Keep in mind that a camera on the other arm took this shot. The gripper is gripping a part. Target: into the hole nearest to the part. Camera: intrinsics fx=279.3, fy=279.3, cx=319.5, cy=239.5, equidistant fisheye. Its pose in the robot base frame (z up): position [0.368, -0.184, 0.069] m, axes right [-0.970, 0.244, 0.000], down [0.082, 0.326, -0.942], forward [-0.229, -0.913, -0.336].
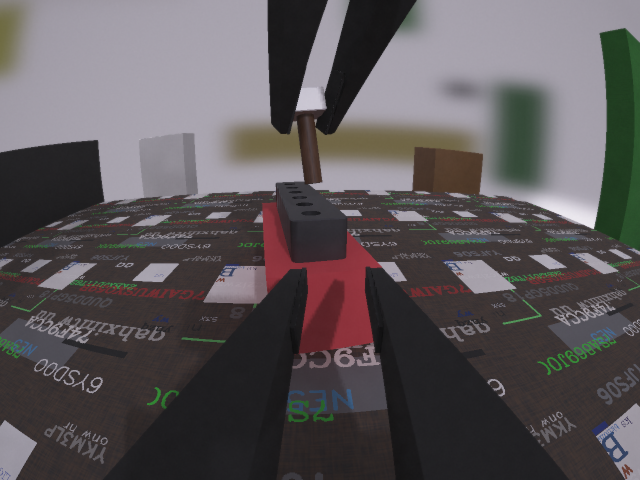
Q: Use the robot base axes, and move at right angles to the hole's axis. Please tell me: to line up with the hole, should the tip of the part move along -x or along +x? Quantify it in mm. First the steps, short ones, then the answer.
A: Move right ≈ -1.6 mm, along [-0.98, 0.22, 0.00]
Move to the far side ≈ 3.4 mm, along [-0.22, -0.98, 0.00]
x: -1.6 × -0.98 + 3.4 × -0.22 = 0.8 mm
Answer: 0.8 mm +x

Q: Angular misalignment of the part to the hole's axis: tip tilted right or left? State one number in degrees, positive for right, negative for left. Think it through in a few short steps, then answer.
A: Tip at (313, 183)
50 mm back along its center line: (302, 98)
If it were straight, that would be at (313, 93)
The difference has a component of 10.9 px left
At about 1.82 px/mm, that's 10.9 / 1.82 = 6.0 mm
Its top leans asin(6.0 / 50) = 7° that way, so its tip points right
Answer: 7

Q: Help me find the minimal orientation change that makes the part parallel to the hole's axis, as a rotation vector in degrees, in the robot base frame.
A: [-11, -5, 0]

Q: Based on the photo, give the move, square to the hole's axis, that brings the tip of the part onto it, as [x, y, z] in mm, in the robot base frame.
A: [0.9, -3.6, 0.0]

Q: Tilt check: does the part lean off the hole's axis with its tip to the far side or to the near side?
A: near side

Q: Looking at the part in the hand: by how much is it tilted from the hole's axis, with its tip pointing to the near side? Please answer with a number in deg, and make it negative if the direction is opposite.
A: 10

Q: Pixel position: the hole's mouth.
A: (310, 213)

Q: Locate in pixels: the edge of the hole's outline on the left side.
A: (301, 213)

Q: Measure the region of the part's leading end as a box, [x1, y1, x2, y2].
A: [304, 182, 322, 184]

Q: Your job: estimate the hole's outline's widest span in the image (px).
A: 20

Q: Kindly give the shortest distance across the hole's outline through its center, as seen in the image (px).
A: 5

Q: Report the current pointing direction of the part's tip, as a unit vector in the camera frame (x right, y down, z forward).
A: [0.12, 0.98, 0.17]

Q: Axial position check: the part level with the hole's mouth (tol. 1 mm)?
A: no

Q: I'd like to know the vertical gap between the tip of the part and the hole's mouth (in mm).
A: 17.9

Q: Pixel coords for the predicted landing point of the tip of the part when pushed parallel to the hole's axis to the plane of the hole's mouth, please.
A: (313, 214)

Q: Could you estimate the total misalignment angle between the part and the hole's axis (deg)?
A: 12
